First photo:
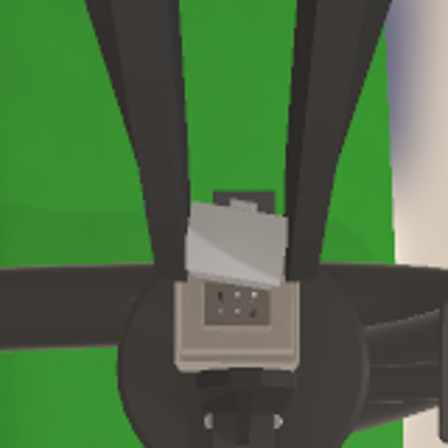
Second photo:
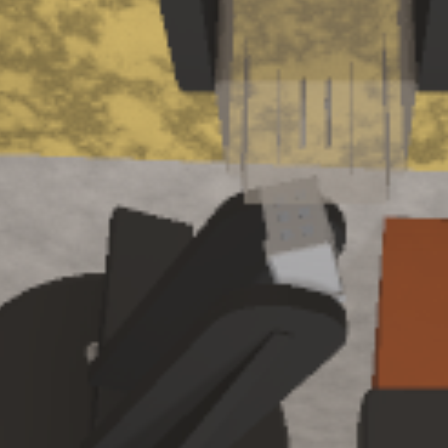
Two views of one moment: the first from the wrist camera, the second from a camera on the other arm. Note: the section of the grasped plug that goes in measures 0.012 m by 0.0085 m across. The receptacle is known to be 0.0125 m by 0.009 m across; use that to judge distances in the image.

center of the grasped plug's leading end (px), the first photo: (236,256)
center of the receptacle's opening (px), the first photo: (237,301)
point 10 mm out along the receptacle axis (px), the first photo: (237,289)
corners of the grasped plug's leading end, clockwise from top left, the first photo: (203,222), (279,235), (270,290), (194,277)
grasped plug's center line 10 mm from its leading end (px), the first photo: (236,249)
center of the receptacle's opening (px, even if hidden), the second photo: (315,133)
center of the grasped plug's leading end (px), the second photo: (293,214)
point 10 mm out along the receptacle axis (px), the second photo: (315,179)
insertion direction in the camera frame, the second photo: [0.00, -0.42, -0.91]
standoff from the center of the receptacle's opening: 18.9 mm
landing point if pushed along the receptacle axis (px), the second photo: (290,132)
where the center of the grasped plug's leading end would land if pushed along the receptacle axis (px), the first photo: (236,283)
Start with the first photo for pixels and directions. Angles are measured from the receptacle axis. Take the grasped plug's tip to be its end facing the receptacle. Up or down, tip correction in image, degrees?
Down 8°
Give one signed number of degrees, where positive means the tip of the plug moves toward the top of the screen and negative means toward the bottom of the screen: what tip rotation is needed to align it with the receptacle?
-8
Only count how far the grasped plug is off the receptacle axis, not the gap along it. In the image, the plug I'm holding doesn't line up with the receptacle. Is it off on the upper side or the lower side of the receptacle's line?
upper
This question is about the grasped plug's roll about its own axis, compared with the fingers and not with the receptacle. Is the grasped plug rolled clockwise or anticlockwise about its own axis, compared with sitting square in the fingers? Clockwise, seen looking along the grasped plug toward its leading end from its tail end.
clockwise
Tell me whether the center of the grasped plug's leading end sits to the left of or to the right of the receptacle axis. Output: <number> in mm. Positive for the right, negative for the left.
-0.1
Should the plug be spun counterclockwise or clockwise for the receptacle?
Counterclockwise
